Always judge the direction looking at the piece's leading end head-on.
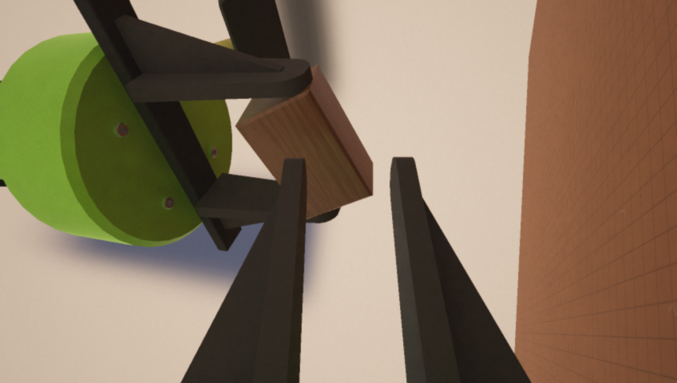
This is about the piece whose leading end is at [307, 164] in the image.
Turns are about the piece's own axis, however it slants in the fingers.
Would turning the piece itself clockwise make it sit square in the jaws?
yes
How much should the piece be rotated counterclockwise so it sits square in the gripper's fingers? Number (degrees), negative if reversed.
-19
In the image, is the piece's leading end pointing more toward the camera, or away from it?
toward
